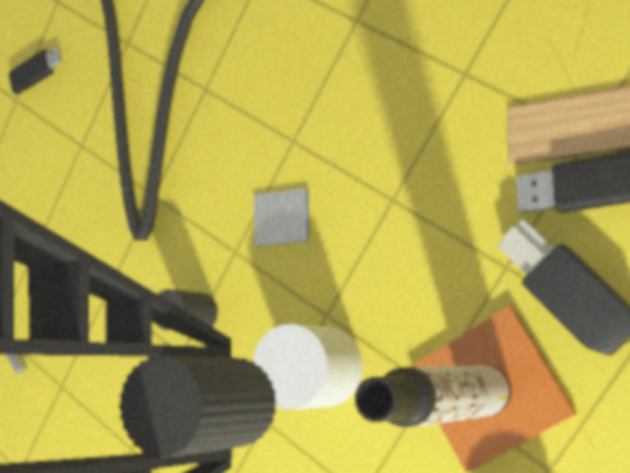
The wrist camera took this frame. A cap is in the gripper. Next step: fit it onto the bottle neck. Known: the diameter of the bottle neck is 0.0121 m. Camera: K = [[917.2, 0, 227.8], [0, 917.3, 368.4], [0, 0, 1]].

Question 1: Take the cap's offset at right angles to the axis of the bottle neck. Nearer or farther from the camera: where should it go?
farther
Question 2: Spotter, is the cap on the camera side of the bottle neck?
Yes
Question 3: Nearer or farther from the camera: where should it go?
farther
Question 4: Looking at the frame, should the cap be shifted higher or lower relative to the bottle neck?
Lower
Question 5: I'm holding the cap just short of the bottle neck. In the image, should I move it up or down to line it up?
down
